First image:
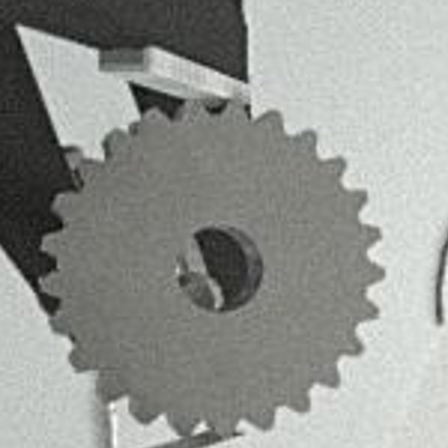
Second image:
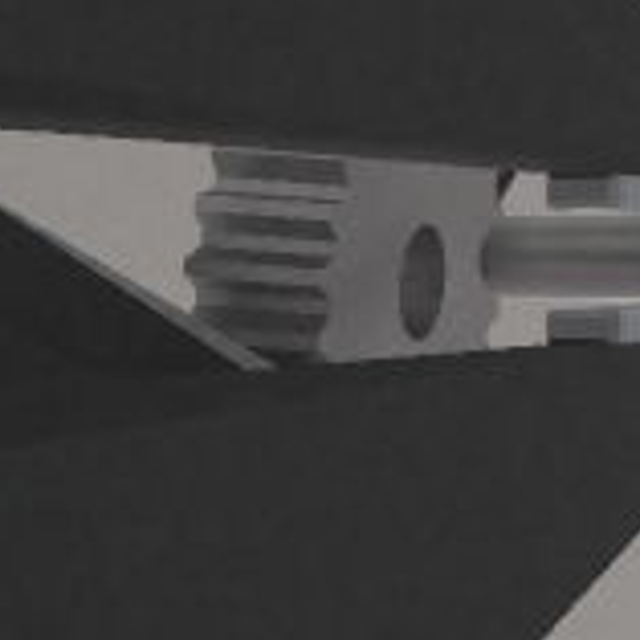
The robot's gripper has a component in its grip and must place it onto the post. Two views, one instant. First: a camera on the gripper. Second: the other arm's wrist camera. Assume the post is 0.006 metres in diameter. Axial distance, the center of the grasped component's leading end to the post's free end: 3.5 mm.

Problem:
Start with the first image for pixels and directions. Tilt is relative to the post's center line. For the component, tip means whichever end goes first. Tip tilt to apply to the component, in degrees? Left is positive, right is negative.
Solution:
+5°
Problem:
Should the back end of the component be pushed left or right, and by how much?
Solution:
Right, 5°
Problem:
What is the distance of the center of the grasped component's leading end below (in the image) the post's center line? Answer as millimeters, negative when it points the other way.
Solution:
-3.3
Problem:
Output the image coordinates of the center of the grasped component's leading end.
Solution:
[207, 268]
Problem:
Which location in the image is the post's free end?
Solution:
[195, 301]
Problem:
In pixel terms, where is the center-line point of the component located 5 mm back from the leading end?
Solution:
[215, 268]
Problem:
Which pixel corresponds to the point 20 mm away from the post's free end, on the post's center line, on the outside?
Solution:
[246, 307]
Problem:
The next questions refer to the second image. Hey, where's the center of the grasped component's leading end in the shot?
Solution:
[423, 282]
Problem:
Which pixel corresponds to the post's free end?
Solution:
[490, 259]
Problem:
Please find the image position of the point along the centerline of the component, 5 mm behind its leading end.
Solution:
[350, 276]
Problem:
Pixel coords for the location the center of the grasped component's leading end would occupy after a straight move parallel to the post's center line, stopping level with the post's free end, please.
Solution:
[473, 282]
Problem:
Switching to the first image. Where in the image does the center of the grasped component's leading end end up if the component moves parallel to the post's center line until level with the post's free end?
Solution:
[199, 268]
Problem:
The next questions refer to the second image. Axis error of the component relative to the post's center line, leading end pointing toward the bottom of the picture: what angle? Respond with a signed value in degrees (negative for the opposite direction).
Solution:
+5
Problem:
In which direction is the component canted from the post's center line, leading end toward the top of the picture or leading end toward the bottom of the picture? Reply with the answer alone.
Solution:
down
